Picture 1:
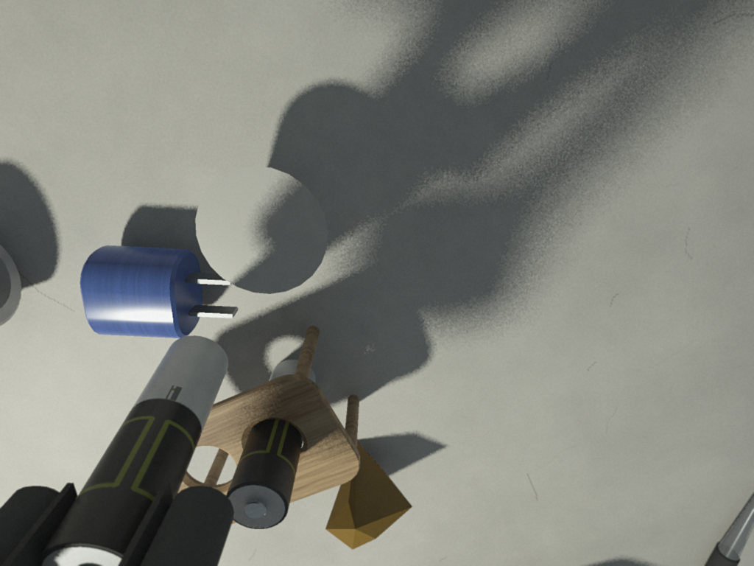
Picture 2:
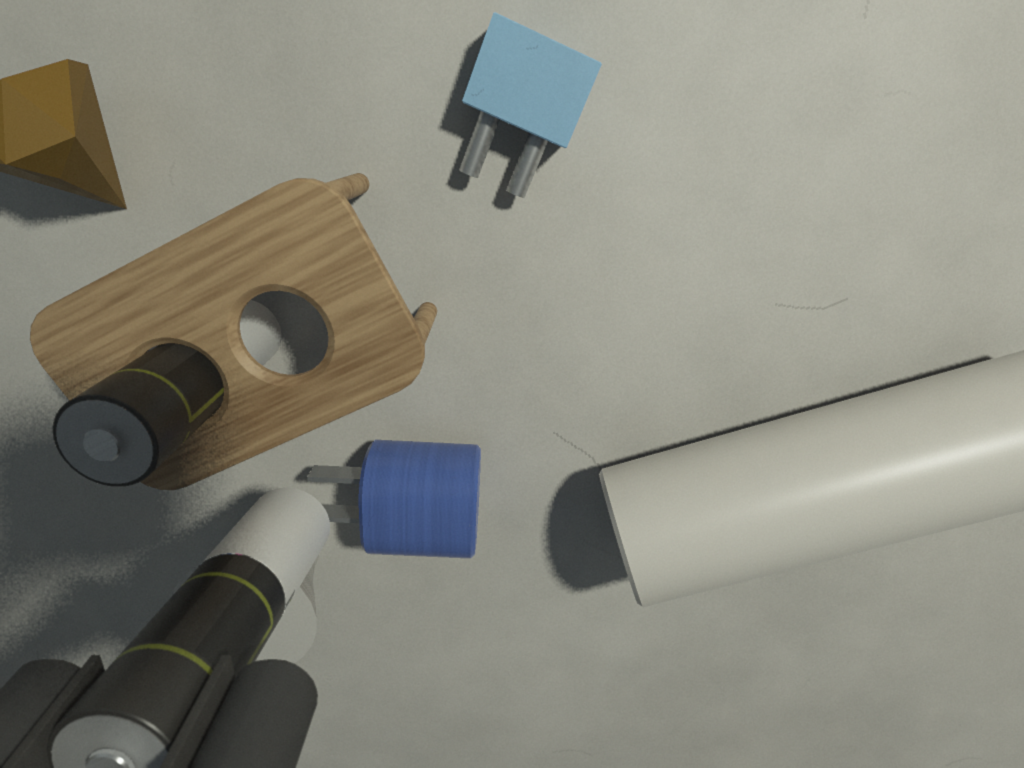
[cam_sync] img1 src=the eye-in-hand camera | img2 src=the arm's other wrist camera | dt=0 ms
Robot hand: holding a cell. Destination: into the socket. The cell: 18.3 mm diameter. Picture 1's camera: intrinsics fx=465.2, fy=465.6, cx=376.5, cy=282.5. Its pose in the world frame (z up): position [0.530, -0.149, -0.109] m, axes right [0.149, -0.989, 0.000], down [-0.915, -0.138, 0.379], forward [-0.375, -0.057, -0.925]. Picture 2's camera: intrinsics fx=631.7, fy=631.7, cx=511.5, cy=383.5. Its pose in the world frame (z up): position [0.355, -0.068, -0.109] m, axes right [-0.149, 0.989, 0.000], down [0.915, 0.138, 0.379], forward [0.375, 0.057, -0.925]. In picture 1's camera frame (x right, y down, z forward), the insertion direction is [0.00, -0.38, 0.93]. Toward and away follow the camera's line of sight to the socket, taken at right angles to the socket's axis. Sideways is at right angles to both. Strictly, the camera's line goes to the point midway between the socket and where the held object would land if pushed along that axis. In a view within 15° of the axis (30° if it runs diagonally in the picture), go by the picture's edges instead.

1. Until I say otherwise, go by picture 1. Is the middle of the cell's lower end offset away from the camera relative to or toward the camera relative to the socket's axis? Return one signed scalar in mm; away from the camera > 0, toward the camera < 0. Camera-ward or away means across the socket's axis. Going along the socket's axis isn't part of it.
-41
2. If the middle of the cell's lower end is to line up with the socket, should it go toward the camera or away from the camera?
Away
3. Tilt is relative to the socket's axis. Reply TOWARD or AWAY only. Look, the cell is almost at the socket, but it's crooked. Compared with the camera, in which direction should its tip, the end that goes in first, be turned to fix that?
AWAY
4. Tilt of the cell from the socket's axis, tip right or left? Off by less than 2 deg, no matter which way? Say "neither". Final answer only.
Left
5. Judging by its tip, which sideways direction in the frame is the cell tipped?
Left
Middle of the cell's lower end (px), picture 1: (198, 359)
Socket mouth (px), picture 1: (208, 470)
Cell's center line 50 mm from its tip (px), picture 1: (126, 503)
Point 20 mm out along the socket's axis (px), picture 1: (186, 519)
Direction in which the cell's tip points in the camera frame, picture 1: [-0.03, -0.46, 0.89]
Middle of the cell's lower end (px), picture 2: (291, 522)
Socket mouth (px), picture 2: (280, 336)
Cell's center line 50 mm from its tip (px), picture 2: (174, 682)
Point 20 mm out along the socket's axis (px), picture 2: (242, 371)
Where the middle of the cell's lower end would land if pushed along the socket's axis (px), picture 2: (292, 520)
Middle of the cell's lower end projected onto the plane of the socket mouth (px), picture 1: (199, 357)
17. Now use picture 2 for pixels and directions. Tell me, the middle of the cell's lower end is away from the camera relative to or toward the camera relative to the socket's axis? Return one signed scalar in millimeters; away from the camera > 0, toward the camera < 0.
+37
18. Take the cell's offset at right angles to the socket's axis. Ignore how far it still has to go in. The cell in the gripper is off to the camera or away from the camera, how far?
Away from the camera, 37 mm.
